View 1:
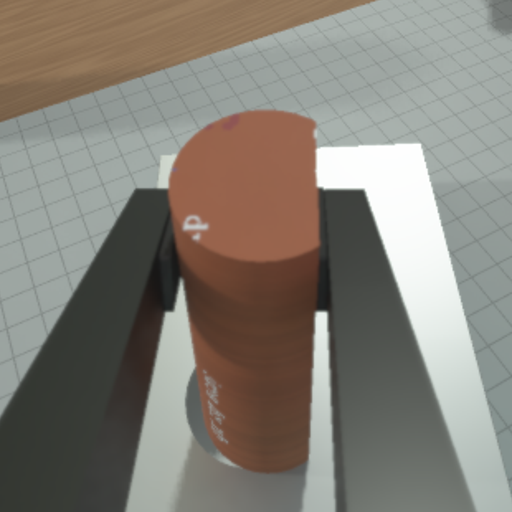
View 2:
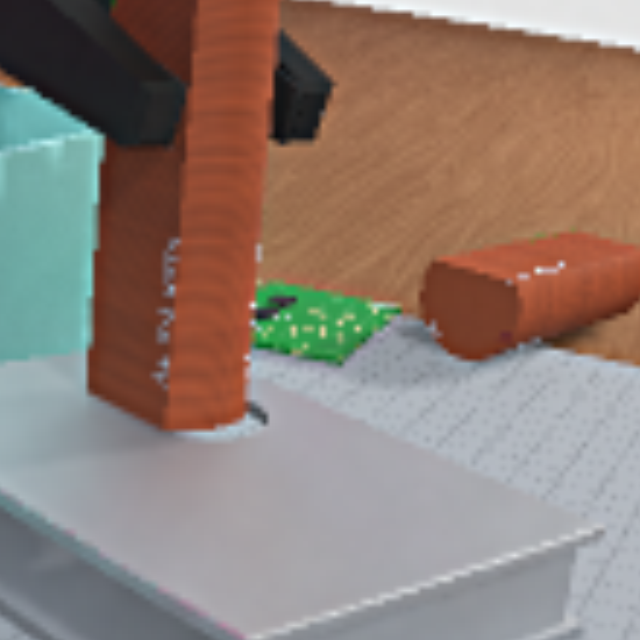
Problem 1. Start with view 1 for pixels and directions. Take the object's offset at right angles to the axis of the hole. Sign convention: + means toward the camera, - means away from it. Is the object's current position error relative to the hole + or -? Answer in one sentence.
The error is +.
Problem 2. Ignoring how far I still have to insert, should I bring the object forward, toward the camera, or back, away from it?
I should bring it back.
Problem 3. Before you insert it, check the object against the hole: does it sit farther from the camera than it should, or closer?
Closer
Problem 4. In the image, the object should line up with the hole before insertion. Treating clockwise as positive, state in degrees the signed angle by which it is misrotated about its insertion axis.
+3°
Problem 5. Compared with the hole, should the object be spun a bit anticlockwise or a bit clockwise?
anticlockwise
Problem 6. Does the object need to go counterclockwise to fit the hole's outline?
Yes
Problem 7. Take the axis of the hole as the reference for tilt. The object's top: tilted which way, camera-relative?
Toward the camera.
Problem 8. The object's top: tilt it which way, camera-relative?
Away from the camera.
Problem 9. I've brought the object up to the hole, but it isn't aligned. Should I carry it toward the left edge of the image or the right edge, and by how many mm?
The left edge, 3.3 mm
